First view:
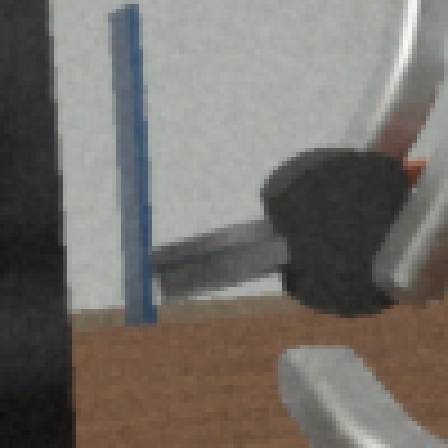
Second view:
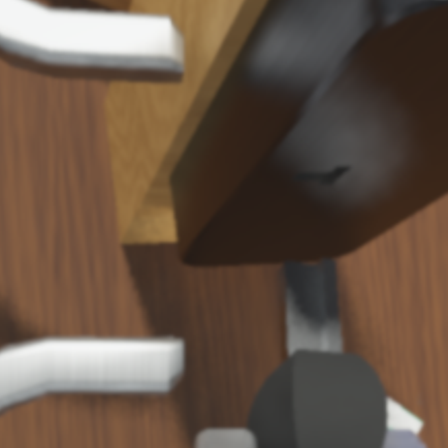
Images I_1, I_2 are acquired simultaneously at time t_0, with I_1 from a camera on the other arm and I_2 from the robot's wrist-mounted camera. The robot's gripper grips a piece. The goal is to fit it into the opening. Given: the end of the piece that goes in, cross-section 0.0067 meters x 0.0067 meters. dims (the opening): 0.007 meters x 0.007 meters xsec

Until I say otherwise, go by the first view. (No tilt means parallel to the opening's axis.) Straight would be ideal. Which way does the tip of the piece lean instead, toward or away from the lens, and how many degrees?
Away from the lens, 12°
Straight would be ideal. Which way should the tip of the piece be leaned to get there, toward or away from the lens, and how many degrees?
Toward the lens, 12°
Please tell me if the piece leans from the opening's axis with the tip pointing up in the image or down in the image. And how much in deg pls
down, 11 deg
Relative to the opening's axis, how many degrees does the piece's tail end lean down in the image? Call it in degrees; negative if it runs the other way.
-11
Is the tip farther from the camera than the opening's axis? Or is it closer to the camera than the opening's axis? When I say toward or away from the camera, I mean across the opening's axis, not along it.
closer
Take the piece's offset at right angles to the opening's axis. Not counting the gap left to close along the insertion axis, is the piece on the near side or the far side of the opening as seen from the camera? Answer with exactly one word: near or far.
near
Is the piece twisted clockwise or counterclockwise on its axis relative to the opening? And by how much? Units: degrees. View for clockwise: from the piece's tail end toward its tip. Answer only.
clockwise, 1 deg
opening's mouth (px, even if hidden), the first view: (50, 263)
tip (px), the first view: (158, 280)
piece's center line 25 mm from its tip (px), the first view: (361, 223)
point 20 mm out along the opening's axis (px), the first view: (215, 248)
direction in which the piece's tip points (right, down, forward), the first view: [-0.96, 0.27, 0.08]
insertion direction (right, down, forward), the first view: [-0.99, 0.09, -0.13]
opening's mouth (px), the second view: (318, 176)
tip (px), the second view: (303, 267)
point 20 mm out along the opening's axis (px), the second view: (337, 320)
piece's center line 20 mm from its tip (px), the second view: (311, 405)
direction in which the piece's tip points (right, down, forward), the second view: [-0.02, -0.95, 0.30]
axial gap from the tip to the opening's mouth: 12 mm
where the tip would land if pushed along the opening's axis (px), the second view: (293, 183)
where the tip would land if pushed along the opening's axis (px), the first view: (56, 290)
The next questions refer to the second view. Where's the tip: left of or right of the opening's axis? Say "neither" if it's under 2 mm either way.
left
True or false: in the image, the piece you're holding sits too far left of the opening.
True
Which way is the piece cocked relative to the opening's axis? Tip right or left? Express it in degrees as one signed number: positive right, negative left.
+4
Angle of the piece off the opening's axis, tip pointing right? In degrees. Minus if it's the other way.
+4
